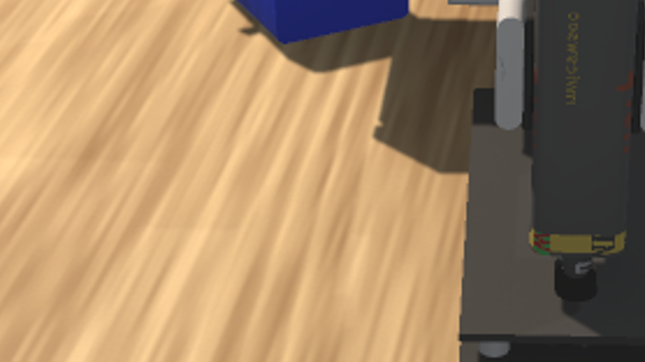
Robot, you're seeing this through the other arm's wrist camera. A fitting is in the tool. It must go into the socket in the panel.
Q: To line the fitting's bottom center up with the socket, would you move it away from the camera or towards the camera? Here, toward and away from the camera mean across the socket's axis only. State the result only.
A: towards
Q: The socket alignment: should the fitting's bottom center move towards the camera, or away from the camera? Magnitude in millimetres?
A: 1.6 mm towards
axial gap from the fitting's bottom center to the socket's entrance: 1.8 mm
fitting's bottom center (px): (575, 263)
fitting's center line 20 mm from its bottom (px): (579, 157)
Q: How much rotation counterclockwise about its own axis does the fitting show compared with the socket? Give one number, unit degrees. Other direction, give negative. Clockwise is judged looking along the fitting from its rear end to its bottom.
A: -1
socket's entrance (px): (575, 277)
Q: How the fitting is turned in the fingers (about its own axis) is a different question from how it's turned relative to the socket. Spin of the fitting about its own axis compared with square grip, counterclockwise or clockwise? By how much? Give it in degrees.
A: 0 deg
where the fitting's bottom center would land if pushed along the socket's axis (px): (575, 272)
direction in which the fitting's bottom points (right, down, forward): [-0.02, 0.86, 0.51]
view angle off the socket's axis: 56 deg
